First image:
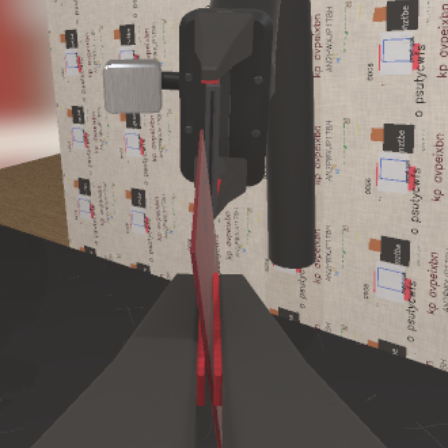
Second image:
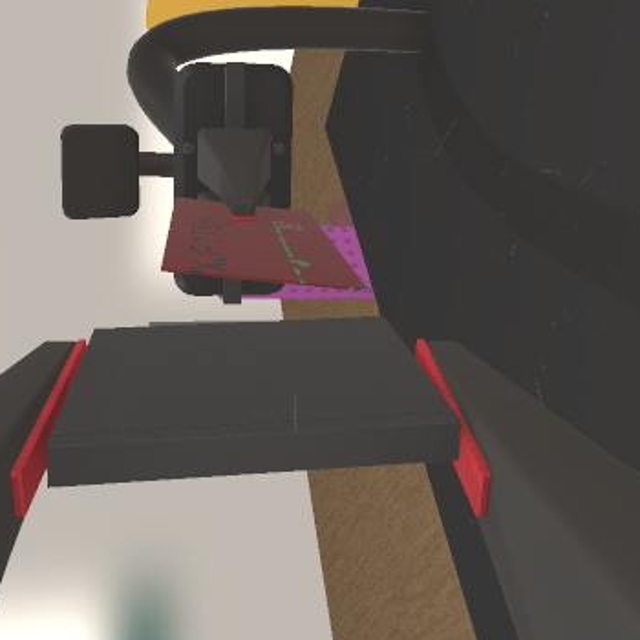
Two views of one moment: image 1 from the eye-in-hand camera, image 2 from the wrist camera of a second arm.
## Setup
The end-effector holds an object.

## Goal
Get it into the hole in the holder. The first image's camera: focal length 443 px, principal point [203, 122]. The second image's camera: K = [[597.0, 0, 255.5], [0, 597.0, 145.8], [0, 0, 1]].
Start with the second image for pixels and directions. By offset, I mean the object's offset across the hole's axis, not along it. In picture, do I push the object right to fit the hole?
No

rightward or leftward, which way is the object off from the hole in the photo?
rightward

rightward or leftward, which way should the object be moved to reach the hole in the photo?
leftward
